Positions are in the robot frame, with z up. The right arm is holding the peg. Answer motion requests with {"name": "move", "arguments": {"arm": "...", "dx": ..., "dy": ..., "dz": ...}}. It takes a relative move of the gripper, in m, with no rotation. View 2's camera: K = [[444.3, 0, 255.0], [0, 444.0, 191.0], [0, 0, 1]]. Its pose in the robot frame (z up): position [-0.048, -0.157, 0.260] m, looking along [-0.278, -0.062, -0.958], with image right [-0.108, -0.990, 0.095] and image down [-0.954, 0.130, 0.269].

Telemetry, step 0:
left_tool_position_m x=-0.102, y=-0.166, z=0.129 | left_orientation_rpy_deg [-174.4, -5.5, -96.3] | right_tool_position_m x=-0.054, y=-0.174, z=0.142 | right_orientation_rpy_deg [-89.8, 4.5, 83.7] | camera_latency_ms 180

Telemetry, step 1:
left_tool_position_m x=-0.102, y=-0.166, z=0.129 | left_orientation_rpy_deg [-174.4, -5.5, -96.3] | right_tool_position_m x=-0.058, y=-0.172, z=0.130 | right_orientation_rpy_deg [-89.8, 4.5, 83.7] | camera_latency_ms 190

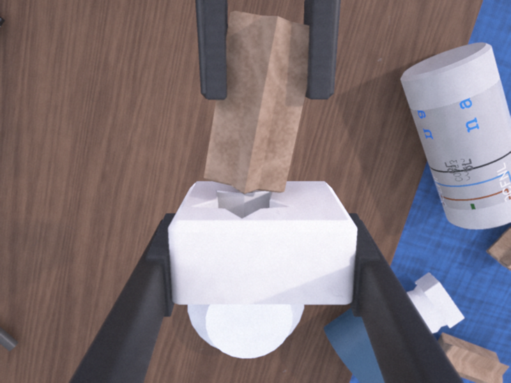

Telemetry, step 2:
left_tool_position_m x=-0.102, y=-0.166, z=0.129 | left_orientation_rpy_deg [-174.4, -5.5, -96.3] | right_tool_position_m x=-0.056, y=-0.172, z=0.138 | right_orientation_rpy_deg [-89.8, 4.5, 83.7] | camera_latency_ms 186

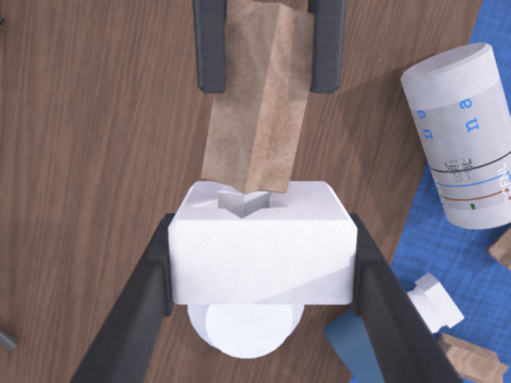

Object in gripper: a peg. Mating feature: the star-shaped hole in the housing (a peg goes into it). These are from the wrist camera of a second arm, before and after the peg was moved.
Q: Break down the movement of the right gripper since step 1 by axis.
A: x=0.002, y=0.000, z=0.008
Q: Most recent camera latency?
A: 186 ms
